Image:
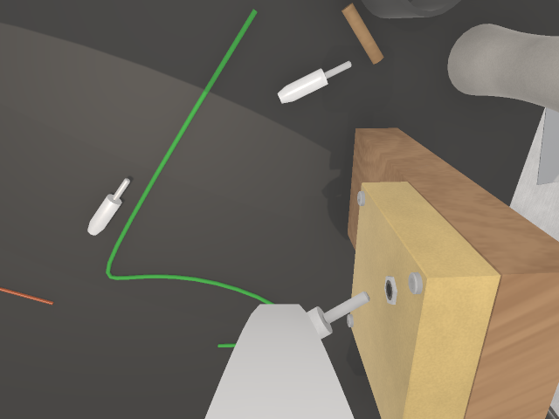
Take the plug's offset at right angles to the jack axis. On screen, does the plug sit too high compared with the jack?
No
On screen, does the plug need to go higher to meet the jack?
Yes
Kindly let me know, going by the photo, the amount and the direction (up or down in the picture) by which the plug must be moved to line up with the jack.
Up, 2 mm
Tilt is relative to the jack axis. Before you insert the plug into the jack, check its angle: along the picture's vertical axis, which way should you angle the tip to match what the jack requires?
Down
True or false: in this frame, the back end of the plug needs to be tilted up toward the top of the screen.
True
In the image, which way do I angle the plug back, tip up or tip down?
Tip down
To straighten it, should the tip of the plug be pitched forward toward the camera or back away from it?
The tip should be pitched back away from the camera.
